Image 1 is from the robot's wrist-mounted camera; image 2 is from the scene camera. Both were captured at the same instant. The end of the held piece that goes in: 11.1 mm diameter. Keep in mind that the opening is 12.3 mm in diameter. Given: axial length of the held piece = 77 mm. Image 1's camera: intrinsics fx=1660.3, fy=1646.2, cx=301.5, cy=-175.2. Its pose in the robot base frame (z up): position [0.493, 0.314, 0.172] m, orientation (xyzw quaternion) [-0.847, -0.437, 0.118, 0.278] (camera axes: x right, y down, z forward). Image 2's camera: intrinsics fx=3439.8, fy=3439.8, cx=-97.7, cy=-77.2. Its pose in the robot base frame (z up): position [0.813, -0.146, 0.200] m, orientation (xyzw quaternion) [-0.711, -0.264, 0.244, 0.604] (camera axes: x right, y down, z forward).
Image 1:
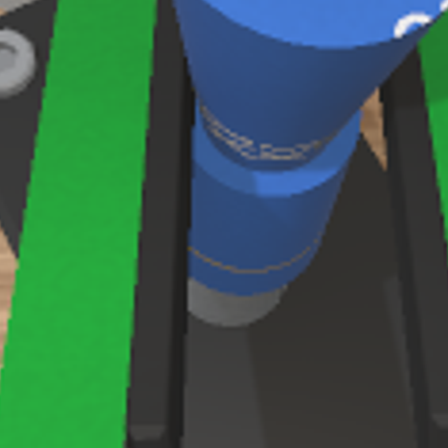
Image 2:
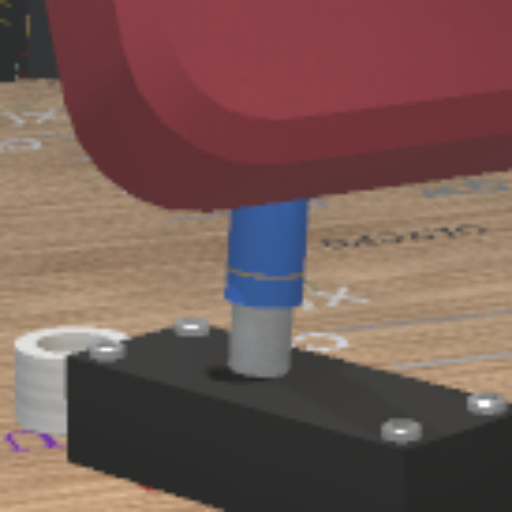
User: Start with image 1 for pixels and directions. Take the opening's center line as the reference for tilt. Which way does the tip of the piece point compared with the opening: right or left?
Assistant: Left
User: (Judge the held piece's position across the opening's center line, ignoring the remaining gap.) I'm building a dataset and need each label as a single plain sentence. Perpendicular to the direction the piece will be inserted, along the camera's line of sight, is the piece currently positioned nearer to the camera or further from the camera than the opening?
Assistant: It is positioned nearer to the camera.
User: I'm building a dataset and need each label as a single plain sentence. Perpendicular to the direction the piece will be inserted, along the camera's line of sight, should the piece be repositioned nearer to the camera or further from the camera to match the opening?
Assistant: It should be repositioned further from the camera.
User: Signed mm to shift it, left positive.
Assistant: 2.7 mm
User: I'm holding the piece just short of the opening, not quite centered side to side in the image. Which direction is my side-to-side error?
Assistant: Rightward.
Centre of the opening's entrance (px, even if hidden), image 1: [199, 242]
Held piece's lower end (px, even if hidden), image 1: [228, 269]
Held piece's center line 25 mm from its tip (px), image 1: [256, 159]
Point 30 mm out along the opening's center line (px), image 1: [196, 104]
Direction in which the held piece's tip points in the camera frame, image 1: [-0.12, 0.57, 0.81]
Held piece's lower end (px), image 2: [258, 369]
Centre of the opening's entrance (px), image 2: [239, 372]
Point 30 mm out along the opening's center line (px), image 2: [237, 212]
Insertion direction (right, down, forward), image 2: [0.03, 0.99, 0.15]
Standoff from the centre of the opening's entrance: 1.1 mm
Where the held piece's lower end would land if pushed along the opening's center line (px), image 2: [258, 375]
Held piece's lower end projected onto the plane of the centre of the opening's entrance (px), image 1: [228, 273]
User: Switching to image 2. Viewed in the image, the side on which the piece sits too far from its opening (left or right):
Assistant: Right
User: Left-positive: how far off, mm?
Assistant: -3.5 mm
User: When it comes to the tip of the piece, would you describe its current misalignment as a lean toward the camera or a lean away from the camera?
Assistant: Toward
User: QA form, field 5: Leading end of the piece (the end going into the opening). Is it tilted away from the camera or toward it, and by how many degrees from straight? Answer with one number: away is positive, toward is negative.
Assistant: -2°
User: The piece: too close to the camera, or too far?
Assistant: Too close
